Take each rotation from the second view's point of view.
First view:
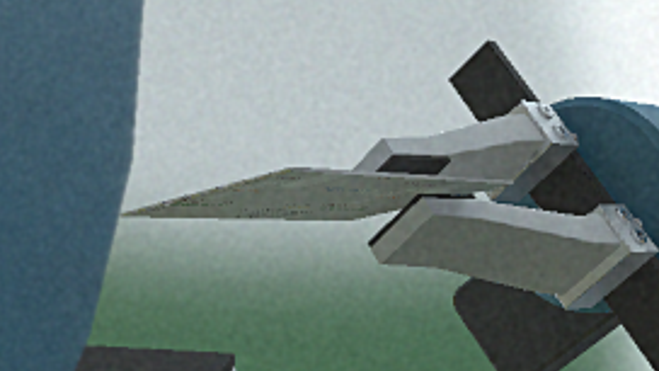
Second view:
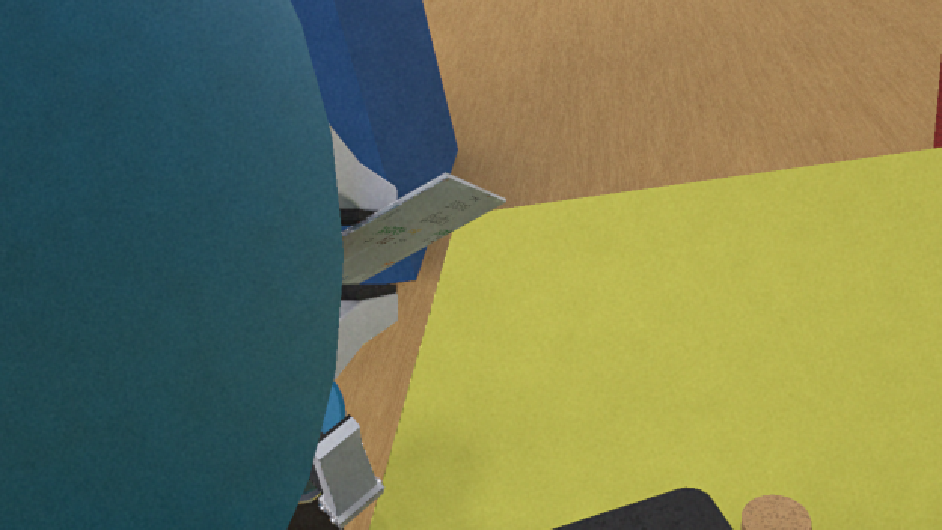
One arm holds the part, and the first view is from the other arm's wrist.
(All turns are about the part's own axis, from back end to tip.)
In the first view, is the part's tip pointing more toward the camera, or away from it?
toward
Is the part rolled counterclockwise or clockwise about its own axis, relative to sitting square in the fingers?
counterclockwise
